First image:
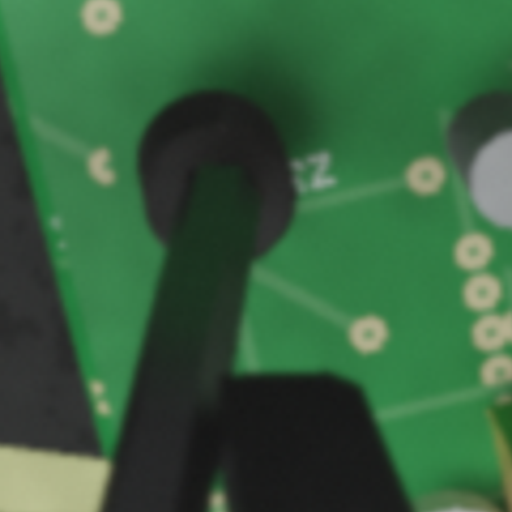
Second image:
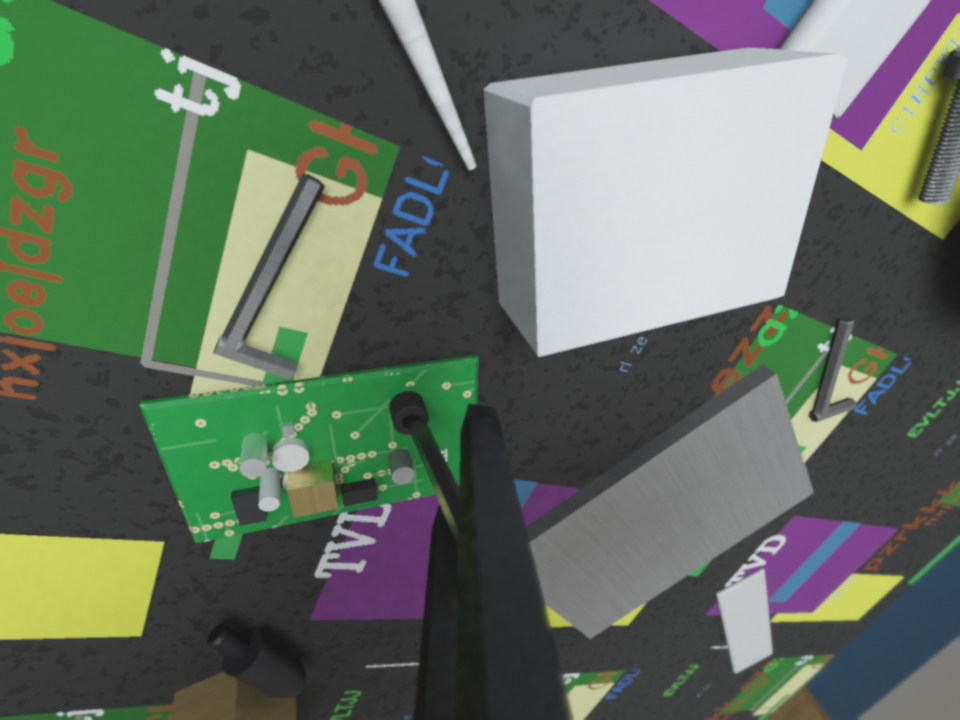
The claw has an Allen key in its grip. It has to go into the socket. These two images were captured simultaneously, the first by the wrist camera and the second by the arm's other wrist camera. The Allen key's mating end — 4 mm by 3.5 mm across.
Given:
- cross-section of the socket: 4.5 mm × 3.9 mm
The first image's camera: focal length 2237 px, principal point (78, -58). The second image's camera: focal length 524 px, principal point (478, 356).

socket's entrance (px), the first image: (221, 200)
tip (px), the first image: (221, 197)
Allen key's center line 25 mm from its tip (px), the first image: (169, 437)
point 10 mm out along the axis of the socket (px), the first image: (243, 280)
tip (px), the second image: (418, 427)
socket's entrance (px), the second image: (411, 421)
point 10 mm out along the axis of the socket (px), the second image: (421, 453)
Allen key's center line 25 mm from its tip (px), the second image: (451, 500)
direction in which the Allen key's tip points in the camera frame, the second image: [-0.32, -0.36, 0.87]
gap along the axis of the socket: 2 mm
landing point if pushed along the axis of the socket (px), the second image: (416, 421)
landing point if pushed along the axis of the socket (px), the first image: (216, 182)
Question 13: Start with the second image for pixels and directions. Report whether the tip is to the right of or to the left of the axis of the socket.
right
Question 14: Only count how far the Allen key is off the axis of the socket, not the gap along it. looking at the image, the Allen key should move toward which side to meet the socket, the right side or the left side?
the left side
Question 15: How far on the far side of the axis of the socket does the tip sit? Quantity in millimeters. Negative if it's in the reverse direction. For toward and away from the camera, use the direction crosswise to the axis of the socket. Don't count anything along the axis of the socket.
0
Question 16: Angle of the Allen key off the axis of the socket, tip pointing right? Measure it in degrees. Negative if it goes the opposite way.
-4
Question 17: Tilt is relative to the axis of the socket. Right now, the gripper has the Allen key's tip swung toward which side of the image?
Left
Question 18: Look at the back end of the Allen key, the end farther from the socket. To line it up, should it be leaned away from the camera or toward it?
Away
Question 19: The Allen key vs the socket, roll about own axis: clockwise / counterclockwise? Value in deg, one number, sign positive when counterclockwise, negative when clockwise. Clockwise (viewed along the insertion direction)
-13
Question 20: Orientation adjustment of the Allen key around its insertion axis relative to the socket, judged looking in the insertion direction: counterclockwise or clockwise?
counterclockwise
